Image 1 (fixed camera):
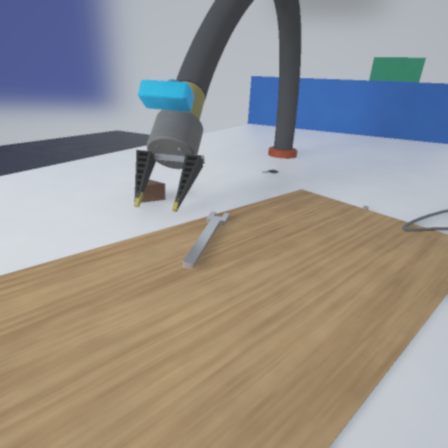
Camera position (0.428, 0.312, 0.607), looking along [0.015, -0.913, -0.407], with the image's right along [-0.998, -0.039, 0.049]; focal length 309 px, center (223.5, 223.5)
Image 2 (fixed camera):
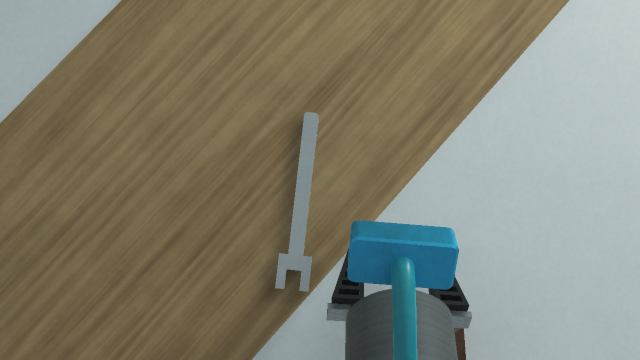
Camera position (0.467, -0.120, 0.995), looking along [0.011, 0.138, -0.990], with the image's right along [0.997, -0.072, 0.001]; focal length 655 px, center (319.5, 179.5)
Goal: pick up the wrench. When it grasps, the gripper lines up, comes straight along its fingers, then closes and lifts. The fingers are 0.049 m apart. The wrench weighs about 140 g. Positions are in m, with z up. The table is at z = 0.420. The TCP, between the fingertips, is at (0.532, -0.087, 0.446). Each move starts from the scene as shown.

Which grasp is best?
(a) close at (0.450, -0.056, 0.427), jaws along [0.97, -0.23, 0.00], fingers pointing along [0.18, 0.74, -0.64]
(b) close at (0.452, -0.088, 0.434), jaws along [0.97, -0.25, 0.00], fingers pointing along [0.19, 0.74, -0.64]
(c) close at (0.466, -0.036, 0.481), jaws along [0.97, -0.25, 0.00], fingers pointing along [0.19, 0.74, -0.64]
(a)

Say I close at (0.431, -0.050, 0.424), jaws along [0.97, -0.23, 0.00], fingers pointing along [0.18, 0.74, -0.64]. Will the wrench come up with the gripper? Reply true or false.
false

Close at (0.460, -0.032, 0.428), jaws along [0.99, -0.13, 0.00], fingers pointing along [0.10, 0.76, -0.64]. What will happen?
It's held firmly, and lifts cleanly.

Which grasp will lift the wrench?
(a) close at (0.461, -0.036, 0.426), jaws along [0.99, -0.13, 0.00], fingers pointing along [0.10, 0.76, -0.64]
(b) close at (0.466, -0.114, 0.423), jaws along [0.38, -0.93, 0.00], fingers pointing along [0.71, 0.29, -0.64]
(a)

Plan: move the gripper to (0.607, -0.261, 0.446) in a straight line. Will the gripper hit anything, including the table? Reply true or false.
true

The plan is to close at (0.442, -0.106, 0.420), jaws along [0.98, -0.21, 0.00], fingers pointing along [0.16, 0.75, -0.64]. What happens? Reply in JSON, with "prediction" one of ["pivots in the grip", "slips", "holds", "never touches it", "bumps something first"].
{"prediction": "bumps something first"}
